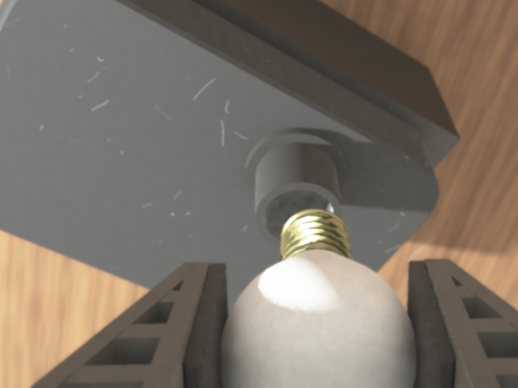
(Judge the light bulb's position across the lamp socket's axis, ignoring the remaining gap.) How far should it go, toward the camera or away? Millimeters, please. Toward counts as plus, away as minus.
-0.9 mm

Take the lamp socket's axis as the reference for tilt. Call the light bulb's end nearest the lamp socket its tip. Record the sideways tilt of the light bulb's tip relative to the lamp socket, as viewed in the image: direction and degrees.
Right, 2°

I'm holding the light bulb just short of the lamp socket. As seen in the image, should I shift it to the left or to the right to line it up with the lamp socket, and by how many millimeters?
To the left, 2.6 mm

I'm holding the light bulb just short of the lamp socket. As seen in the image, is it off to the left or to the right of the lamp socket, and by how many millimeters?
To the right, 2.6 mm

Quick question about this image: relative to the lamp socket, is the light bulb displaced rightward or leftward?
It's displaced rightward.

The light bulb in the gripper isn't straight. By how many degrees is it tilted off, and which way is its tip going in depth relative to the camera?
5°, tip away from the camera

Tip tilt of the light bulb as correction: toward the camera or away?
As correction, the tip should be tilted 5° toward the camera.

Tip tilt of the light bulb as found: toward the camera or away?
As found, the tip is tilted 5° away from the camera.
